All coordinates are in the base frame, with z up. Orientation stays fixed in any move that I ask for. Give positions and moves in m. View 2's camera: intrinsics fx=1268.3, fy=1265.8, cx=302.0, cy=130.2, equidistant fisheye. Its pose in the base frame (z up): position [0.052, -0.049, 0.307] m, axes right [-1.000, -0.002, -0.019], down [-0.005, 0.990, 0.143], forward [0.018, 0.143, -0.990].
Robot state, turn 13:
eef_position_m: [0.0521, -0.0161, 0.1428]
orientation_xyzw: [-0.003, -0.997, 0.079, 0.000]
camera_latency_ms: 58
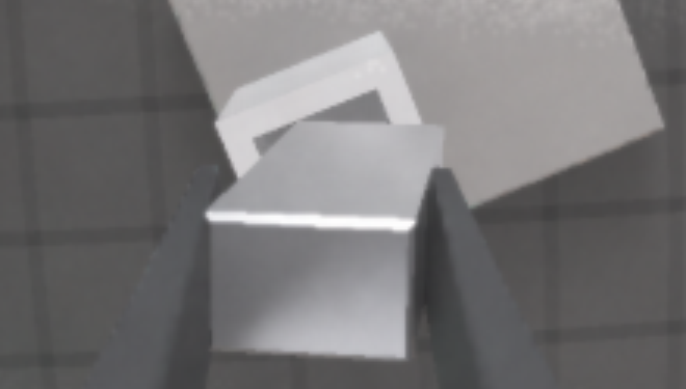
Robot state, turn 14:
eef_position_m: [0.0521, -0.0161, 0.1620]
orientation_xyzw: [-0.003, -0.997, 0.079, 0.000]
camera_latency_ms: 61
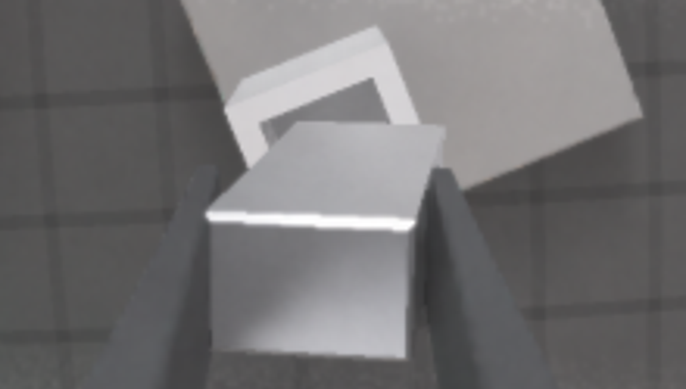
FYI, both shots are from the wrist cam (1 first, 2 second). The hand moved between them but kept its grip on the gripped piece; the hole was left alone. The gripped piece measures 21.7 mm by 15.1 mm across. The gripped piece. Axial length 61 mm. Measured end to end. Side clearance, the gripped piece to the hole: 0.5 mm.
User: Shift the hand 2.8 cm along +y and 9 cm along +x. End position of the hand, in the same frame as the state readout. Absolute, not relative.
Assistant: [0.1421, 0.0119, 0.1620]

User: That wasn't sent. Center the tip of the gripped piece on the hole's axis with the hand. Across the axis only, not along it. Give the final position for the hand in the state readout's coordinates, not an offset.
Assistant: [0.0576, -0.0141, 0.1620]

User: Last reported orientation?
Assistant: [-0.003, -0.997, 0.079, 0.000]

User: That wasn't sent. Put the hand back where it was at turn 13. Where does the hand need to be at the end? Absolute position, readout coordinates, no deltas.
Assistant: [0.0521, -0.0161, 0.1428]
